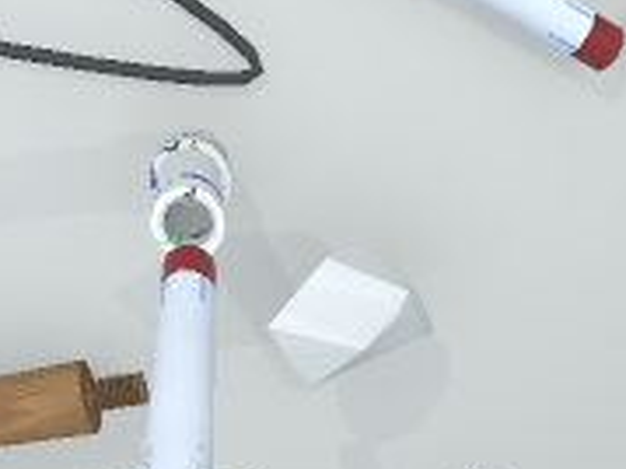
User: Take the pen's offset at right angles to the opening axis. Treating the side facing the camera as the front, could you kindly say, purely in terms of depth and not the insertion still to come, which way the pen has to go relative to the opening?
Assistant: Toward the front
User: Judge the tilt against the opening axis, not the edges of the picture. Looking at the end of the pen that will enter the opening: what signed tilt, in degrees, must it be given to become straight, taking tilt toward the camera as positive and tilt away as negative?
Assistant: -12°
